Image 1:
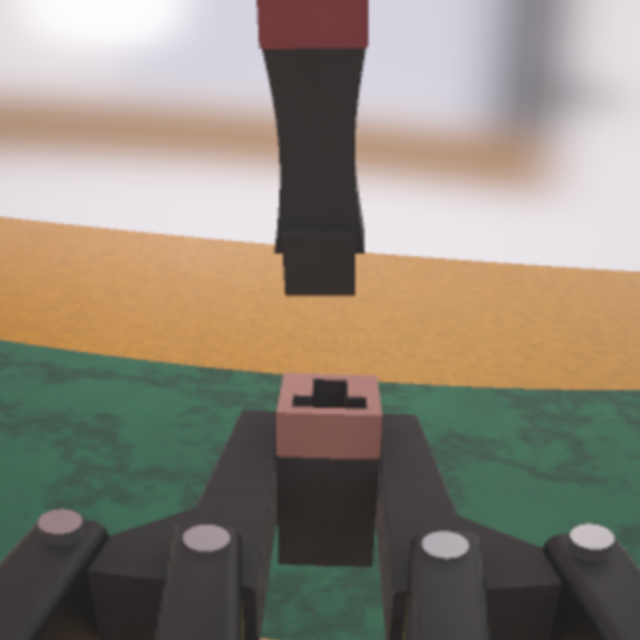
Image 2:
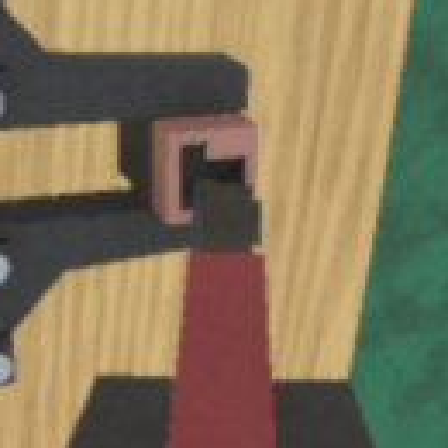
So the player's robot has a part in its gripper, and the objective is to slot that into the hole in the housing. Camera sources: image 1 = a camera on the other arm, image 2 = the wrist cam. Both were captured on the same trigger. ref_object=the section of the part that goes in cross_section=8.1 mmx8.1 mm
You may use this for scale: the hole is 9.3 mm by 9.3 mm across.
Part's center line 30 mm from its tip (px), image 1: (314, 31)
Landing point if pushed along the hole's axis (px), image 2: (180, 168)
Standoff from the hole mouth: 17 mm
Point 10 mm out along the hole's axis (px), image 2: (240, 198)
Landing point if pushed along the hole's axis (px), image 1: (318, 407)
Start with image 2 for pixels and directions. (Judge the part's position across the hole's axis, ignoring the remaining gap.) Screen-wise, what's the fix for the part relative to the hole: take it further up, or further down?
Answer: Take it further down on the screen.
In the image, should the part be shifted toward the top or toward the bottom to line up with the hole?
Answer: Toward the bottom
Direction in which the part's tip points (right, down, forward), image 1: [0.01, 0.87, 0.49]
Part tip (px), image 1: (321, 276)
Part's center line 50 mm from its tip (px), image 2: (223, 388)
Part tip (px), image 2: (227, 211)
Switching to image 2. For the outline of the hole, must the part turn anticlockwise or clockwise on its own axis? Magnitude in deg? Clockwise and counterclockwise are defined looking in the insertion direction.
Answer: 0°
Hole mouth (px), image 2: (213, 175)
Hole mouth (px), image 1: (329, 393)
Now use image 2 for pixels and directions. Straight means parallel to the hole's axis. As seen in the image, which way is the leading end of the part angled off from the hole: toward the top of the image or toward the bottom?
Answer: bottom
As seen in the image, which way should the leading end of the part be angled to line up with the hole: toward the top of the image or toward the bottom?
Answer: top
